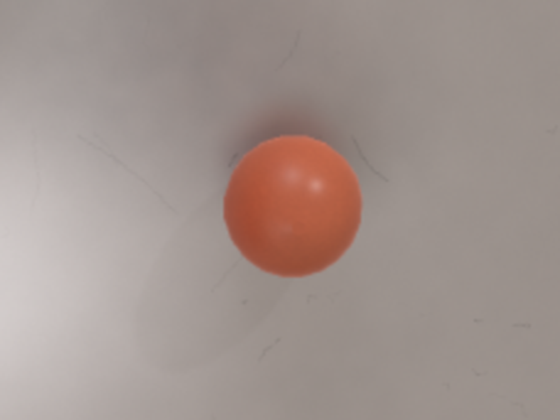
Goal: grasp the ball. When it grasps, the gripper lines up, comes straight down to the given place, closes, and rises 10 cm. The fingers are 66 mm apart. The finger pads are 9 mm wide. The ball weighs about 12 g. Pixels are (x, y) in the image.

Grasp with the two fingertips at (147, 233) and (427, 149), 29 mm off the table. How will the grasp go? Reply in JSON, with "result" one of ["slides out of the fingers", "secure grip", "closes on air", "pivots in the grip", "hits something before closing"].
{"result": "slides out of the fingers"}
